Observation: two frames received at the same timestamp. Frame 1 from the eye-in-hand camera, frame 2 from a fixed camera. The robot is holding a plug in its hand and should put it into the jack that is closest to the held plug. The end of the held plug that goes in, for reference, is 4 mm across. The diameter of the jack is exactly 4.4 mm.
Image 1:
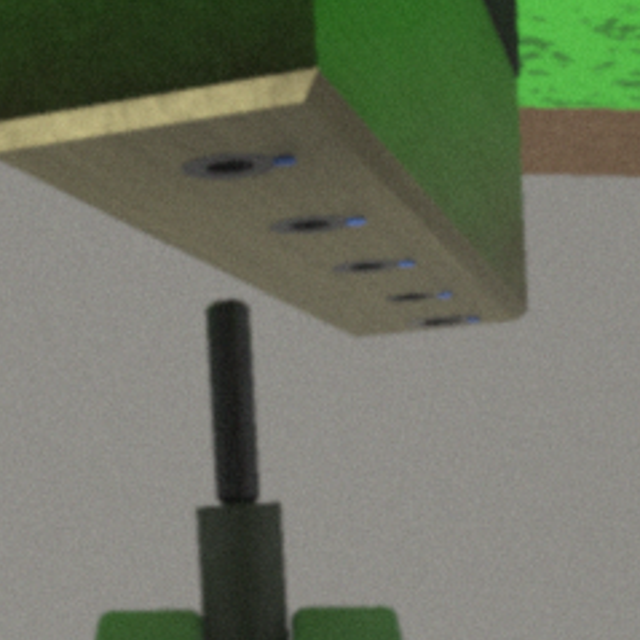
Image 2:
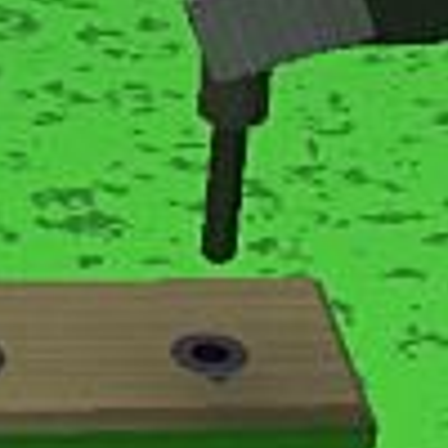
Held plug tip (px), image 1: (227, 301)
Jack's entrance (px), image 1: (230, 166)
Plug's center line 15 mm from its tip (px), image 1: (236, 471)
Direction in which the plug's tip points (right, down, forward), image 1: [-0.06, -1.00, -0.05]
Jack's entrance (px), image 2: (210, 353)
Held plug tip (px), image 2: (217, 257)
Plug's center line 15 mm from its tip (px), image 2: (229, 137)
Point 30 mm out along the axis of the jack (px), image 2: (234, 114)
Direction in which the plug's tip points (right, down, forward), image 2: [-0.08, 0.90, 0.42]
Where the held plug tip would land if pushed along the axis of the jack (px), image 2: (208, 349)
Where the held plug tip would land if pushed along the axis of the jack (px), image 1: (219, 168)
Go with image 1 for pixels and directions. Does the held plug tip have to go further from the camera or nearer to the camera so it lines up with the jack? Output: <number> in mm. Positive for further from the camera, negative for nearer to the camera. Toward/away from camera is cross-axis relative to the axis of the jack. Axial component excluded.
-0.3
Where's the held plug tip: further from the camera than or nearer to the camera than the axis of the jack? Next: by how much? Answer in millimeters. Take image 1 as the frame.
0.3 mm further
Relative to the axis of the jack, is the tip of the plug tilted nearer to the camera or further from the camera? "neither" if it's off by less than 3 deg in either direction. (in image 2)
neither
